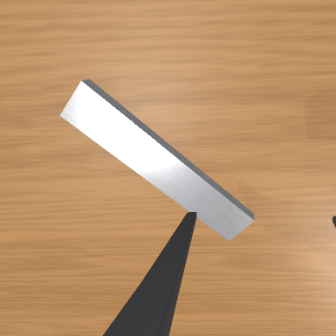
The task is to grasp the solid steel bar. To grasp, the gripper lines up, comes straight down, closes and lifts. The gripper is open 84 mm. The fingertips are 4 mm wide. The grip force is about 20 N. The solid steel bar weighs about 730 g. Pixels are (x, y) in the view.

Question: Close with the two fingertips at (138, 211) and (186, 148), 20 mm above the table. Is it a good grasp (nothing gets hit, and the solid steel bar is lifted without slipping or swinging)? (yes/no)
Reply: no
